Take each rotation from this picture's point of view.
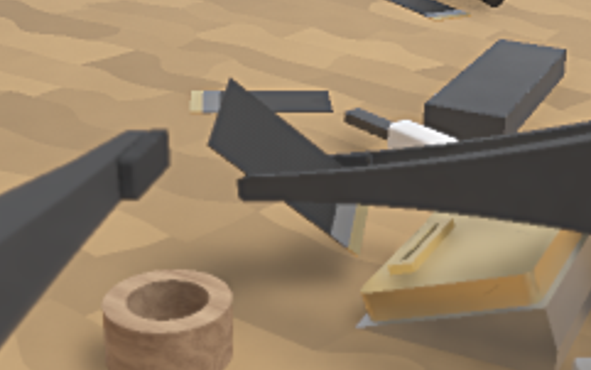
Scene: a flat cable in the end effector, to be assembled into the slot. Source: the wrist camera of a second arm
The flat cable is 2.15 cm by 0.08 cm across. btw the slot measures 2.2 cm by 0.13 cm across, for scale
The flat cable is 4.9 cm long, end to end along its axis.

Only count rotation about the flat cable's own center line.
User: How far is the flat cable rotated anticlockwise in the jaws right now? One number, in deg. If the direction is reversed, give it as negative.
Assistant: -11
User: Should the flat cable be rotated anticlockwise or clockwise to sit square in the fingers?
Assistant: anticlockwise
